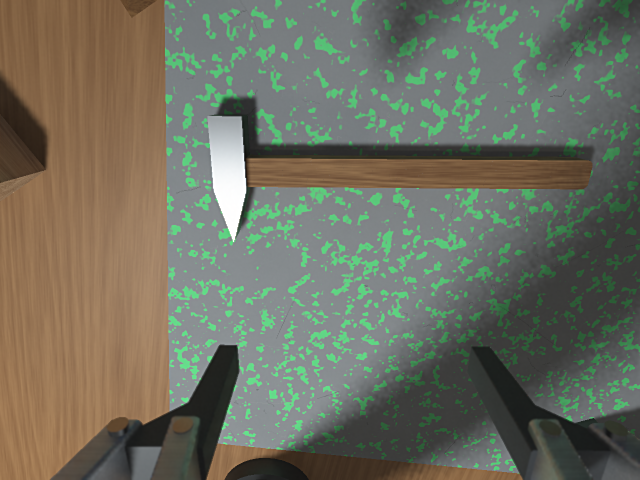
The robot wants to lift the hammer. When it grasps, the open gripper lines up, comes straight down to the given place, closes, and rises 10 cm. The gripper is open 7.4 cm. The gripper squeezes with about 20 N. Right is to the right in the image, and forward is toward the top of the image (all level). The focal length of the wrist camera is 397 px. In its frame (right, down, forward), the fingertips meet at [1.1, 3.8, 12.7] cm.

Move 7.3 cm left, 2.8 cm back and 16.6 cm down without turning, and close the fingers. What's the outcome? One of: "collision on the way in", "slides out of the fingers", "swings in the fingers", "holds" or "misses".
misses

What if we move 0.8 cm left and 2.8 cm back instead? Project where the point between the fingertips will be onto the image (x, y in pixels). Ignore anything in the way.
[326, 426]

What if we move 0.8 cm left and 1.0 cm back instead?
[328, 384]

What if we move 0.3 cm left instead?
[344, 359]
